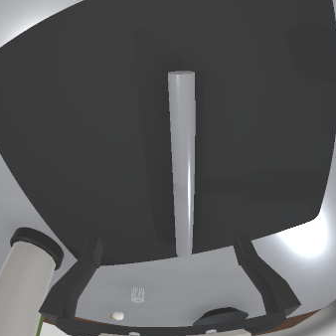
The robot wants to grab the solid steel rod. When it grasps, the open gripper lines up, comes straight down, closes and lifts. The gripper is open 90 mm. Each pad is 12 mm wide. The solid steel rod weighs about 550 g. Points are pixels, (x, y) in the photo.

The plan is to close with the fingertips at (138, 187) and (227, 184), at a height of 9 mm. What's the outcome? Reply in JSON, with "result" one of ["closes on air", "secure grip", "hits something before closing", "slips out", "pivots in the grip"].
{"result": "secure grip"}
